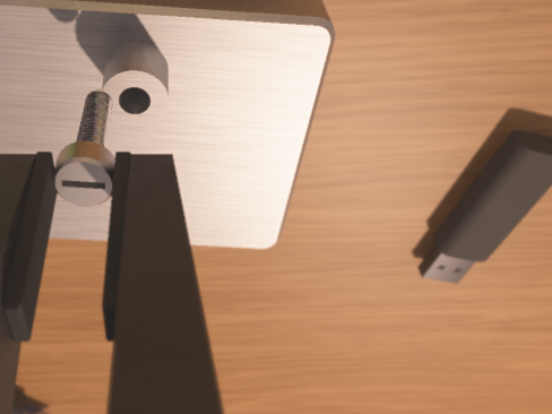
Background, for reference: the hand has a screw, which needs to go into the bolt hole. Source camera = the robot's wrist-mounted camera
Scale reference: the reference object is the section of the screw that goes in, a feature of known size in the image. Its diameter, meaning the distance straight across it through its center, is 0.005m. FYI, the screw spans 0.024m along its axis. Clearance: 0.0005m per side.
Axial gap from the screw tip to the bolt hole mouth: 3.0 mm
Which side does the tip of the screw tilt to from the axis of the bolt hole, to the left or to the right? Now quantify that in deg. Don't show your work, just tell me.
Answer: Right, 1°
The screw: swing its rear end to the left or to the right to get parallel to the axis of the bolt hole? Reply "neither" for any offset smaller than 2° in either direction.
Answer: neither
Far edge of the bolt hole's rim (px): [132, 114]
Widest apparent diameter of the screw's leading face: 27 px
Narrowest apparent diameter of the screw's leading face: 23 px
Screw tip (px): [99, 101]
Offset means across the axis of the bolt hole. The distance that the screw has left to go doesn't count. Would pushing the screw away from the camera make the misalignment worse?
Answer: No
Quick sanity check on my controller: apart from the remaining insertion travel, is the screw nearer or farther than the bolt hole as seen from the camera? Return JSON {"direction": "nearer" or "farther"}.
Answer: {"direction": "nearer"}
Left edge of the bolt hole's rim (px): [118, 98]
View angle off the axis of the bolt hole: 33°
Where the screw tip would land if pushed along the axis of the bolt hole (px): [100, 92]
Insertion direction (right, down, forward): [0.00, -0.67, 0.74]
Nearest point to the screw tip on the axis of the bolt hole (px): [134, 109]
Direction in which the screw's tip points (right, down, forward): [0.01, -0.65, 0.76]
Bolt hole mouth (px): [134, 100]
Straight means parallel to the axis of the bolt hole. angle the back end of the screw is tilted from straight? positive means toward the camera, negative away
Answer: +2°
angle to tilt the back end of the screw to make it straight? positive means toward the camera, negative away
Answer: -2°
